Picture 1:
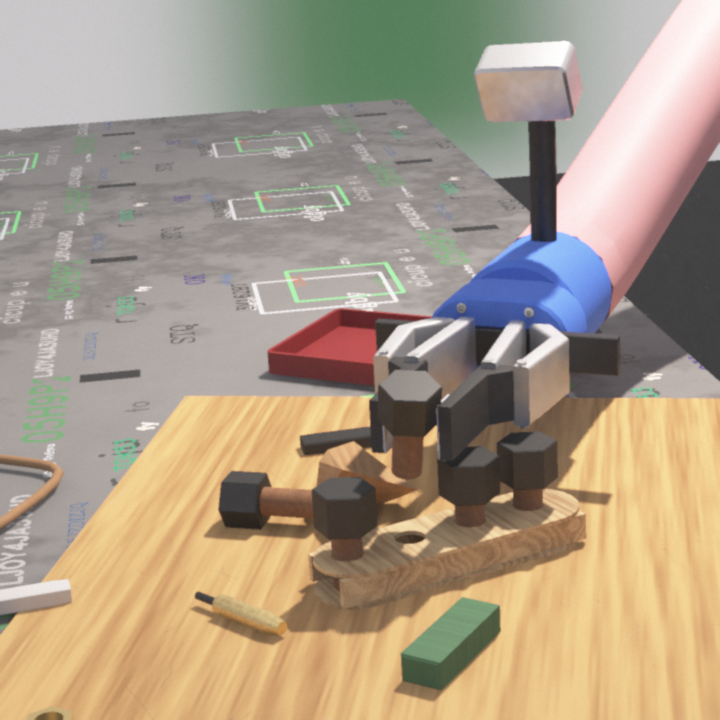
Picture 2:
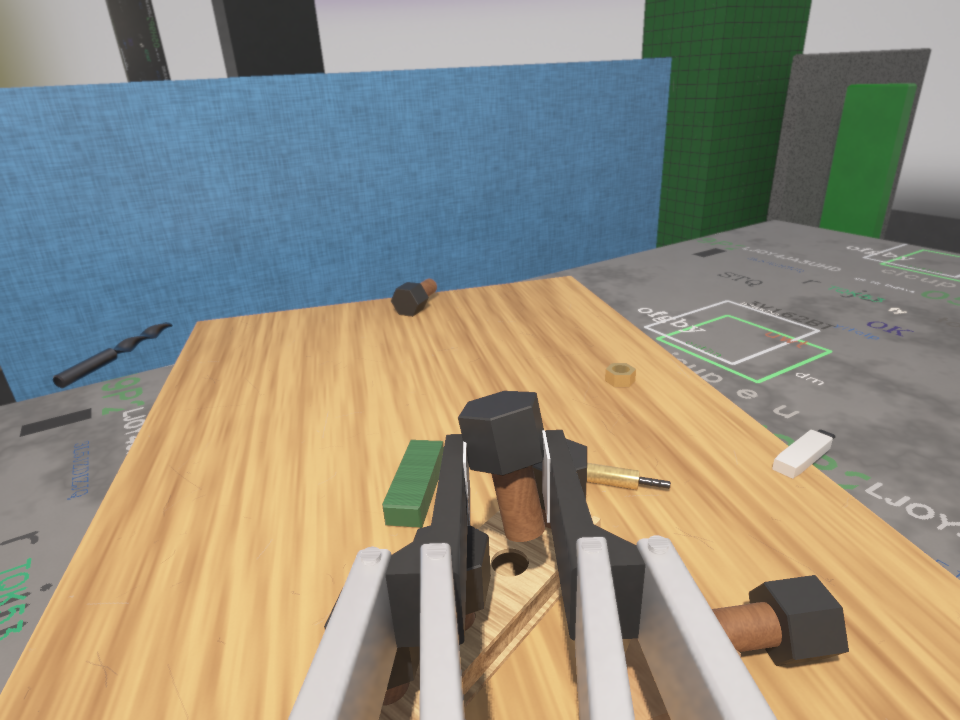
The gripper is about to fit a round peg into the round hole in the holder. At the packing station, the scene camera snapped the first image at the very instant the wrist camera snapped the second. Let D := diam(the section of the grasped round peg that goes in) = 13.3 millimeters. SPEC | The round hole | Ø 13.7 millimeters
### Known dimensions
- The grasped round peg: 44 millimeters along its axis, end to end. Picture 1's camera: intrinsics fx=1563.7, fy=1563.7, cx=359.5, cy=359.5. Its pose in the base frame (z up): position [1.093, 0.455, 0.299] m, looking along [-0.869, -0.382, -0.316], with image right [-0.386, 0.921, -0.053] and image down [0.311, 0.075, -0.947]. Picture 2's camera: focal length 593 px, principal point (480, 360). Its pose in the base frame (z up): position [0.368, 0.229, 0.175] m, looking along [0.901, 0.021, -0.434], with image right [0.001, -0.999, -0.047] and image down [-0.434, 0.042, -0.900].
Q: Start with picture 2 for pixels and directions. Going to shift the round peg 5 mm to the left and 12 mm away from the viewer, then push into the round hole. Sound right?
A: No. Tilt the round peg's upper end 10° to the right and 12° toward the viewer, pivoting on its tip. Then make that move, and guide it straight in.
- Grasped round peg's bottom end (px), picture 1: (406, 470)
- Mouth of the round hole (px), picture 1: (410, 537)
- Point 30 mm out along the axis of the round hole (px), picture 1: (406, 472)
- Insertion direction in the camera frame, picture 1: [0.05, 0.95, 0.32]
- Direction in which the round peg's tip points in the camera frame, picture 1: [-0.02, 0.84, 0.55]
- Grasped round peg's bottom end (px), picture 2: (525, 530)
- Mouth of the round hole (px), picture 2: (509, 562)
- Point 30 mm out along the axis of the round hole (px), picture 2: (507, 495)
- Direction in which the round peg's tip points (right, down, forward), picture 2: [0.21, 0.95, 0.23]
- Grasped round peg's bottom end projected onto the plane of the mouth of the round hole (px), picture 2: (526, 587)
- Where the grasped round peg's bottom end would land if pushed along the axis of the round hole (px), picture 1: (409, 524)
